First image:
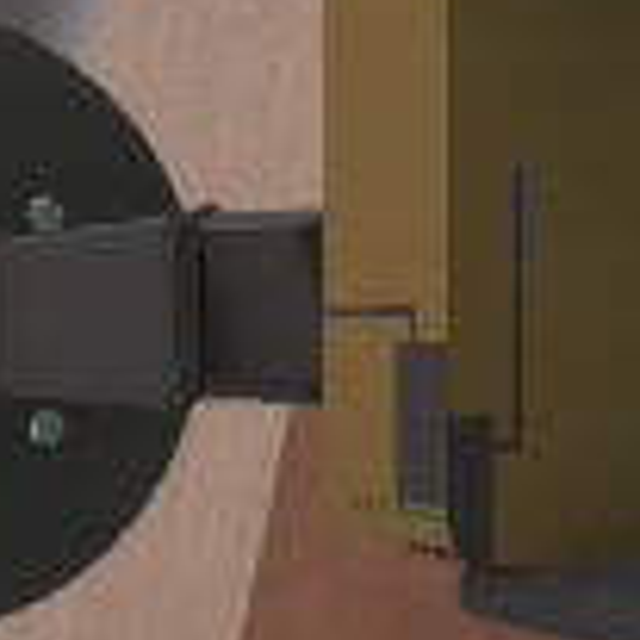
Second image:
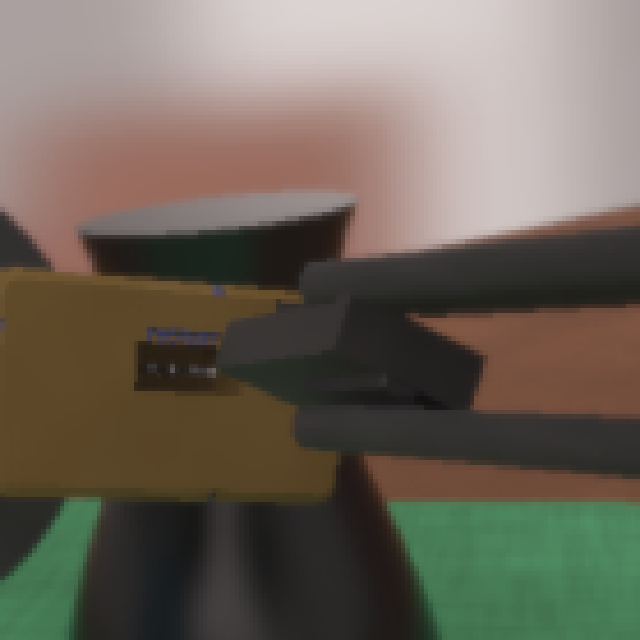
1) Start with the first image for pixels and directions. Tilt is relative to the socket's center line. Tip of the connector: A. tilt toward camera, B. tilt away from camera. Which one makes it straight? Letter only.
A

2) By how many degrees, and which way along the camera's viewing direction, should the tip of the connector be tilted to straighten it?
3° toward the camera

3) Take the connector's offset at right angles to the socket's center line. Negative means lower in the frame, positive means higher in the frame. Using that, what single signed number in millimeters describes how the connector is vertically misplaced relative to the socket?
-3 mm

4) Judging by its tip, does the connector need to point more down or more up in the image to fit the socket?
up

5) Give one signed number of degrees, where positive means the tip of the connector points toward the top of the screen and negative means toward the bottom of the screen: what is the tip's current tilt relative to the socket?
-2

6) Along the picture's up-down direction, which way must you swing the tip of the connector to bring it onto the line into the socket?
Upward
